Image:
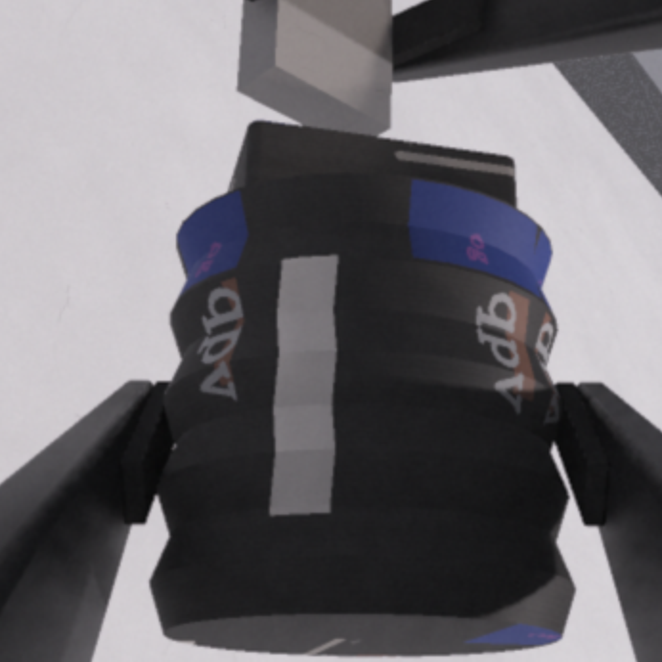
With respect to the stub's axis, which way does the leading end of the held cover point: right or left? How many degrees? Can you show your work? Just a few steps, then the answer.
Leading end at (366, 178)
50 mm back along its center line: (364, 610)
If it were straight, that would be at (360, 609)
The difference has a component of 4.4 px right
At about 9.93 px/mm, that's 4.4 / 9.93 = 0.4 mm
Its tail end leans asin(0.4 / 50) = 0° that way
Answer: 0°

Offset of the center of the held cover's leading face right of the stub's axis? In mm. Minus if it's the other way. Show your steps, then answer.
Leading end at (366, 178), stub at (315, 110)
Gap along the axis ≈ 11.5 mm
Pushed straight on, it lands at (367, 97)
Its miss has a component of 50.8 px right
Scale that way ≈ 8.06 px/mm
Offset = 50.8 / 8.06 = 6.3 mm
Answer: 6.3

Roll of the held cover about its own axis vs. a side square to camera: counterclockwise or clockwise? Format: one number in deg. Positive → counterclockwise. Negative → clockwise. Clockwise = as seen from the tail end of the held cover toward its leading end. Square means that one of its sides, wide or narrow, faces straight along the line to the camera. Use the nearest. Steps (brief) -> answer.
Across its leading end, its midline runs from (236, 160) to (488, 194)
Square to the camera, that would run from (235, 177) to (496, 178)
So it's rolled about 15° clockwise
Answer: -15

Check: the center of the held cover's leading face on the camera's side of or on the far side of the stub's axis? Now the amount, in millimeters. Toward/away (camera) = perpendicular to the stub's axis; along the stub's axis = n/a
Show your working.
Leading end at (366, 178), stub at (315, 110)
Gap along the axis ≈ 11.5 mm
Pushed straight on, it lands at (367, 97)
Its miss has a component of 14.8 px towards the camera
Scale that way ≈ 4.6 px/mm
Offset = 14.8 / 4.6 = 3.2 mm
Answer: camera's side, 3.2 mm

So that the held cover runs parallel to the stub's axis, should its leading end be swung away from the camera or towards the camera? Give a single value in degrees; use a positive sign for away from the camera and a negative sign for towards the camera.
1

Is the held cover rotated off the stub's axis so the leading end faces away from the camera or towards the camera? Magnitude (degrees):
towards, 1°

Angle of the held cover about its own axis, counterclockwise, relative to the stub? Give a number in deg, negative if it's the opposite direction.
29

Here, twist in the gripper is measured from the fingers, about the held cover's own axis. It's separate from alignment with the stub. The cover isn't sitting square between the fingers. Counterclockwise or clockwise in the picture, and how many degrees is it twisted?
Clockwise, 15°

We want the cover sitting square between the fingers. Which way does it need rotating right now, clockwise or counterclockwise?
It needs rotating counterclockwise, by 15°.

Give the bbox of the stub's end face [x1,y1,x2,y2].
[236, 65, 391, 150]

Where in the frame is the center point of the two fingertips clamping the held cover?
(365, 407)

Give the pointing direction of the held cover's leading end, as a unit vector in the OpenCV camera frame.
[0.00, -0.92, 0.40]

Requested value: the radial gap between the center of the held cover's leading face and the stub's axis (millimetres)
7.1 mm
